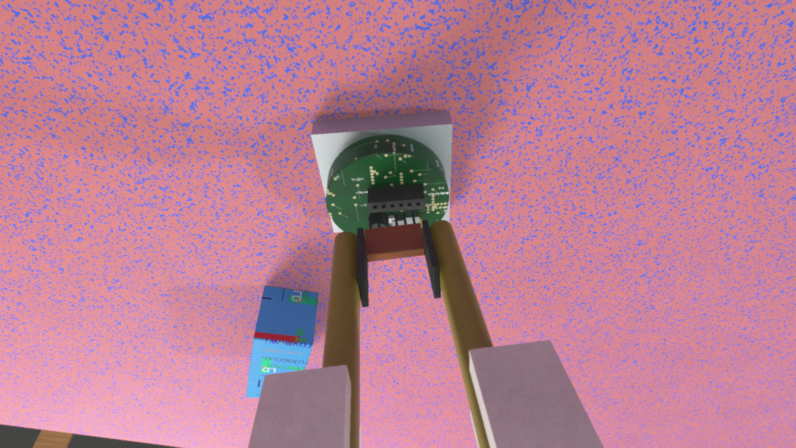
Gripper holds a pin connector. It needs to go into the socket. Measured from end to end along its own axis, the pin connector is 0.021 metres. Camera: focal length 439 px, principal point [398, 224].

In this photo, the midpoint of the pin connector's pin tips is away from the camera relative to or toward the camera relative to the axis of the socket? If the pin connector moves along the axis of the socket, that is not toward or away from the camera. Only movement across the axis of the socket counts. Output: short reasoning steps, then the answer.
Leading end at [391, 214], socket at [396, 205]
Gap along the axis ≈ 2.0 mm
Pushed straight in, it lands at [391, 211]
Its miss has a component of 5.3 px away from the camera
Scale that way ≈ 1.79 px/mm
Offset = 5.3 / 1.79 = 3.0 mm
So: Away
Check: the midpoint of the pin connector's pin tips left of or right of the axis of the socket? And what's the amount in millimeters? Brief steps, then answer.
Leading end at [391, 214], socket at [396, 205]
Gap along the axis ≈ 2.0 mm
Pushed straight in, it lands at [391, 211]
Its miss has a component of 6.1 px left
Scale that way ≈ 2.45 px/mm
Offset = 6.1 / 2.45 = 2.5 mm
So: Left, 2.5 mm
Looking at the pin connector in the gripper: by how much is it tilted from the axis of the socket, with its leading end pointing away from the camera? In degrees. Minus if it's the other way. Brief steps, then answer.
If it were straight, the pin connector would be seen about 44° from end-on
It's seen about 45° from end-on
Its tail end leans 45 - 44 = 1° away from the camera, so its leading end points toward the camera
So: -1
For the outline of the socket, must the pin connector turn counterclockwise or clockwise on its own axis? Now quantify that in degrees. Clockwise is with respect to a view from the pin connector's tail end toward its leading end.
Clockwise, 1°
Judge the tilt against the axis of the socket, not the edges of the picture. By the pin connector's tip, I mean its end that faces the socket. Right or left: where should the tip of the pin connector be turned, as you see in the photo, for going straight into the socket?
right
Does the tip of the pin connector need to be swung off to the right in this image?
Yes.
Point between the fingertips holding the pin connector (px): [394, 238]
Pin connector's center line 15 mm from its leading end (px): [394, 242]
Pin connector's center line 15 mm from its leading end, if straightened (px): [392, 242]
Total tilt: 3°
